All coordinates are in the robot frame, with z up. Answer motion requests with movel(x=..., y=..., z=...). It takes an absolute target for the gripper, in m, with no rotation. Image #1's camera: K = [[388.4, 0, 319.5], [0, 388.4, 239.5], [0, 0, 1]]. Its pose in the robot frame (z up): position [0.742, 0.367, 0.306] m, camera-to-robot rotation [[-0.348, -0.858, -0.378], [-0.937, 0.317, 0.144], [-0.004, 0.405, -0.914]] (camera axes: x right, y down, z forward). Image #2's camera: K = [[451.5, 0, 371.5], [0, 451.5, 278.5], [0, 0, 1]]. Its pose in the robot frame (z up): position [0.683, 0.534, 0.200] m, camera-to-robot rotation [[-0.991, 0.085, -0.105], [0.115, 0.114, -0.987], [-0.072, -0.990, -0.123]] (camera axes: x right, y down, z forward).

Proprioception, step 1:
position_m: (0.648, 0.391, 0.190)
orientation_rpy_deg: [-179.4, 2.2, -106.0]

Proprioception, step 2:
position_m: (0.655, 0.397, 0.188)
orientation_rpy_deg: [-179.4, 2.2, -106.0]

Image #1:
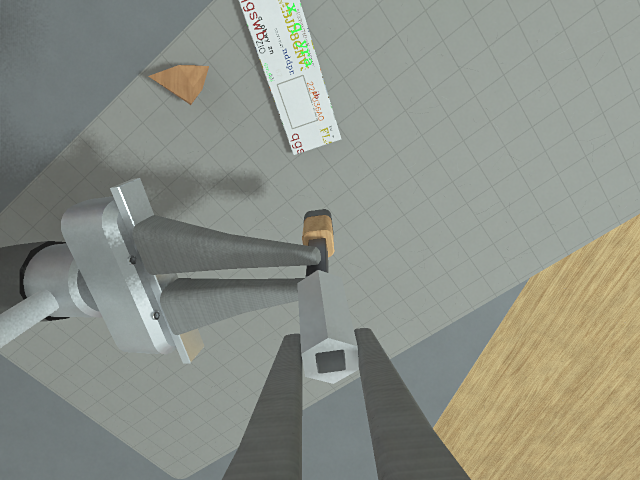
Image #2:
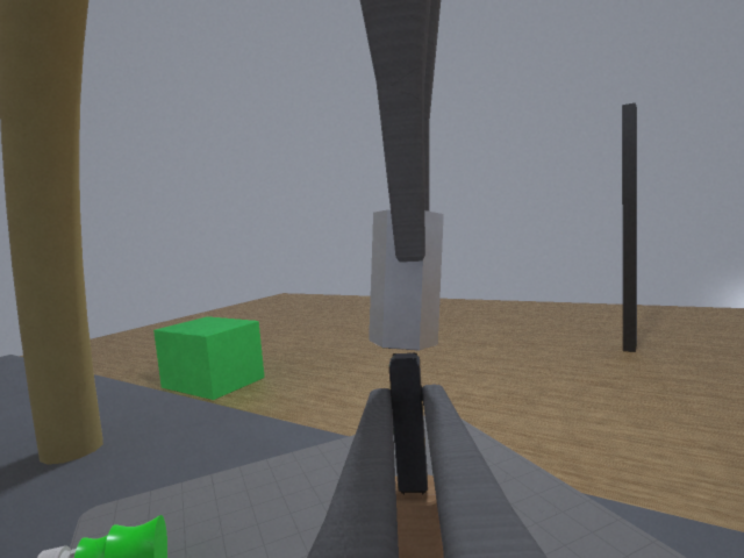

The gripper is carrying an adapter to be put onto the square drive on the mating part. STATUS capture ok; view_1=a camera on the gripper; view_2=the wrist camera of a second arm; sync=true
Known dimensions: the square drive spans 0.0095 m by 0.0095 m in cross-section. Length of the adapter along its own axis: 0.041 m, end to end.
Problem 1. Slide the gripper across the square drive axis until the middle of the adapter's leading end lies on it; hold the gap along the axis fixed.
movel(x=0.655, y=0.398, z=0.188)
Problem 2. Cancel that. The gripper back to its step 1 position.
movel(x=0.648, y=0.391, z=0.190)
